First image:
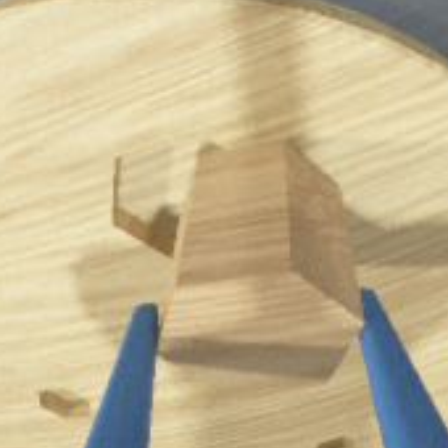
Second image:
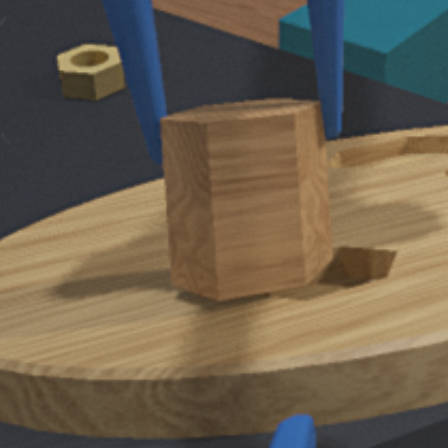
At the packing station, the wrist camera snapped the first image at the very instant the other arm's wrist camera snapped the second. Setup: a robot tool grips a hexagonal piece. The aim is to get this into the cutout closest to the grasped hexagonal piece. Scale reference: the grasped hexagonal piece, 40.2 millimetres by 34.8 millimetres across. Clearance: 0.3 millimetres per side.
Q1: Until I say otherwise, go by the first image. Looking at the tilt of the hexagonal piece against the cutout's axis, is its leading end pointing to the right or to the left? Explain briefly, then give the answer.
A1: Leading end at (259, 209)
30 mm back along its center line: (257, 299)
If it were straight, that would be at (267, 300)
The difference has a component of 9.9 px to the left
At about 5.04 px/mm, that's 9.9 / 5.04 = 2.0 mm
Its rear end leans asin(2.0 / 30) = 4° that way, so its leading end points to the right
Answer: right

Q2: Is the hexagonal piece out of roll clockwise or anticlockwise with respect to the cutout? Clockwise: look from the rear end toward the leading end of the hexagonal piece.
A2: clockwise
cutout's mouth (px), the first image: (186, 202)
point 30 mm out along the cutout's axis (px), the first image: (180, 290)
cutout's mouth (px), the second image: (324, 271)
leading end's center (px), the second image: (254, 271)
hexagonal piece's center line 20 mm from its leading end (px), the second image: (249, 192)
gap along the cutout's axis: 2.5 mm
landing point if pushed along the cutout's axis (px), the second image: (256, 280)
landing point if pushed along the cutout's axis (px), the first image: (258, 203)
